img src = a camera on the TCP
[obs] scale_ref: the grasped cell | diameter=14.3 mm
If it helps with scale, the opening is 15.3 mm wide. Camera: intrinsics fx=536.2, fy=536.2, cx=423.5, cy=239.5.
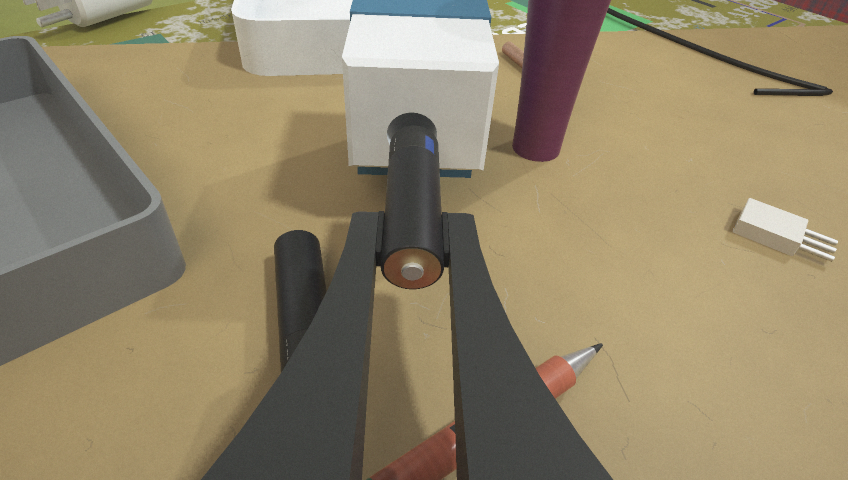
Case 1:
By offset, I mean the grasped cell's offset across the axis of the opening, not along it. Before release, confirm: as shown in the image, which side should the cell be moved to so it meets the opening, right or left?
Left

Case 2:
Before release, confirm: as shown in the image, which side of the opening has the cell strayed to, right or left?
Right

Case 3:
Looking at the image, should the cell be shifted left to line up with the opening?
Yes
